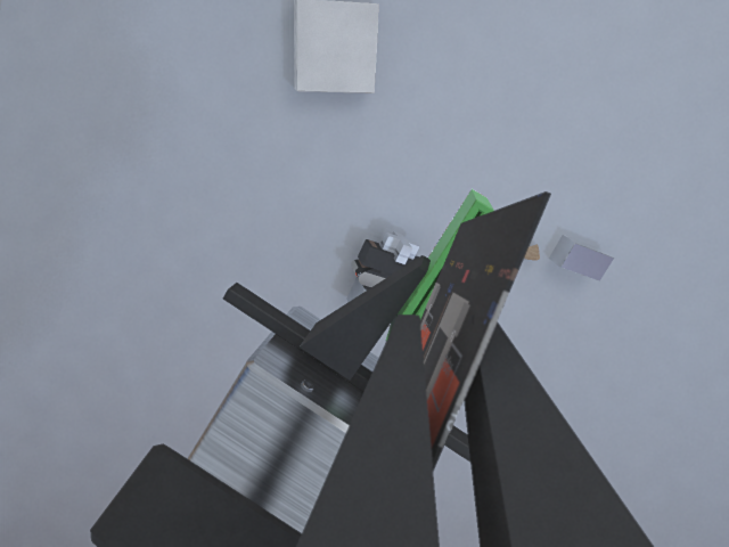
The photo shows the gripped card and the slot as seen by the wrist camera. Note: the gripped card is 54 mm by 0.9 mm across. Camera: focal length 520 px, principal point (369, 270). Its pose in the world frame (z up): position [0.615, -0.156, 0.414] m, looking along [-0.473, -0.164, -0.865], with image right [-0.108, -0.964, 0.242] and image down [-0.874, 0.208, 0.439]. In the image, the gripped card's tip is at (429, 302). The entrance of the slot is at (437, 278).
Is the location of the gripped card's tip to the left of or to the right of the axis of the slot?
Left
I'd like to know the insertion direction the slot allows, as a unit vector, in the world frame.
[-0.25, -0.35, -0.90]
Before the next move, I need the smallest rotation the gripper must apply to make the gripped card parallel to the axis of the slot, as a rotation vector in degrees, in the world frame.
[-7, -10, 6]
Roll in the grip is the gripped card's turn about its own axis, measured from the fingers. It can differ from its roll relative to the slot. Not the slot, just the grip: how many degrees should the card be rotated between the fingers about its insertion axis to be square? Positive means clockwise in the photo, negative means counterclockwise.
-22.0°
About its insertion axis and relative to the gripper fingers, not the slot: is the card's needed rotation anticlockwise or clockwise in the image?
anticlockwise
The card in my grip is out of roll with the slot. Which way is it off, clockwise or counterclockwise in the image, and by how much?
Counterclockwise, by 8.6°.
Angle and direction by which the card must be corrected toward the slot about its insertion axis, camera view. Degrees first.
8.6° clockwise
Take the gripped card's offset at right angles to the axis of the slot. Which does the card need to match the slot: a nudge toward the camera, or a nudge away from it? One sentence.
It needs a nudge toward the camera.
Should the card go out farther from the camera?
No
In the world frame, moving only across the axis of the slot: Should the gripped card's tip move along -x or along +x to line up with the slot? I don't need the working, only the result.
+x
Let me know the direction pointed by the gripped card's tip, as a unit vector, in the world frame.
[-0.44, -0.20, -0.87]
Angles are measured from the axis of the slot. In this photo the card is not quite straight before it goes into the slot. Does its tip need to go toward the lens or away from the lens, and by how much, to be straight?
Toward the lens, 12.9°
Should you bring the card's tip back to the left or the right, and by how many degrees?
The right, 5.8°
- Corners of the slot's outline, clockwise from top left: (477, 213), (480, 215), (400, 338), (397, 336)
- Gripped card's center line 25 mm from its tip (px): (437, 311)
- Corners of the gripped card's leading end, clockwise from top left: (459, 227), (461, 228), (399, 377), (396, 376)
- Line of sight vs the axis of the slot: 15.3 degrees
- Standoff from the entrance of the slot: 18.2 mm
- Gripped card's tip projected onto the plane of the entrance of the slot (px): (431, 286)
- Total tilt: 14.2 degrees
